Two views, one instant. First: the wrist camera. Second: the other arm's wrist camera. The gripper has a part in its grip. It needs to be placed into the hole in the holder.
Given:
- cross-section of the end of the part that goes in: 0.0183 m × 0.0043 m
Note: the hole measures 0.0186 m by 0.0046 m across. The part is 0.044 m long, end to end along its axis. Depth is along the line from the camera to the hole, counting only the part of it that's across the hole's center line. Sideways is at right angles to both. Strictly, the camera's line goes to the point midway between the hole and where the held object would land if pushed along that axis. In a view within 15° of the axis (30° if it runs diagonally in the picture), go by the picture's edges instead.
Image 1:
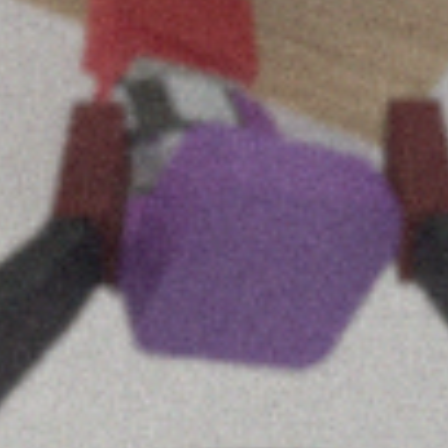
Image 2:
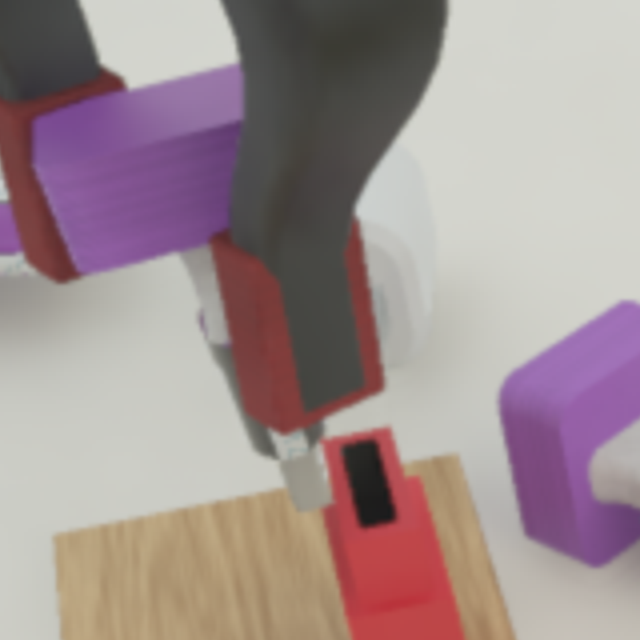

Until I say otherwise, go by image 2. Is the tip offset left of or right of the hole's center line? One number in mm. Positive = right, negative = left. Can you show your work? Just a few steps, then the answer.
Tip at (308, 482), hole at (368, 482)
Gap along the axis ≈ 2.1 mm
Pushed straight in, it lands at (313, 497)
Its miss has a component of 57.4 px left
Scale that way ≈ 8.96 px/mm
Offset = 57.4 / 8.96 = 6.4 mm
Final answer: -6.4
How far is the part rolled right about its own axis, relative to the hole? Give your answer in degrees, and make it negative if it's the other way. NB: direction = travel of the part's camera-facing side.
2
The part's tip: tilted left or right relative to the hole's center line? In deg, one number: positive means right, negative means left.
5
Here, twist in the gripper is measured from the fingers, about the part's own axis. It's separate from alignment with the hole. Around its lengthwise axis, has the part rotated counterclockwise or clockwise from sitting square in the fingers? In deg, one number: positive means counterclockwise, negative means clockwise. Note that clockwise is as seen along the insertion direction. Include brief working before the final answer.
Across its tip, its midline runs from (291, 487) to (326, 477)
Square in the fingers, that would run from (293, 490) to (323, 475)
So it's rolled about 27° clockwise
Final answer: -27
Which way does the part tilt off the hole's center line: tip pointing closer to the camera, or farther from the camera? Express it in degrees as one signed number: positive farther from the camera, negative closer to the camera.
-13
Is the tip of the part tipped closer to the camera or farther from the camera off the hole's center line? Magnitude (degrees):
closer, 13°
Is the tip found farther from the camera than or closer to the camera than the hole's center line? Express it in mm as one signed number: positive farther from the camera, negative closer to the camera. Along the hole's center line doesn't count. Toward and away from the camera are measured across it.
-0.7
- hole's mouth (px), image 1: (170, 105)
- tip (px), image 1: (183, 79)
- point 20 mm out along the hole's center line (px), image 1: (169, 188)
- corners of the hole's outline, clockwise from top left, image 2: (338, 444), (377, 436), (400, 522), (359, 530)
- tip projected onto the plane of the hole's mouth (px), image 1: (183, 71)
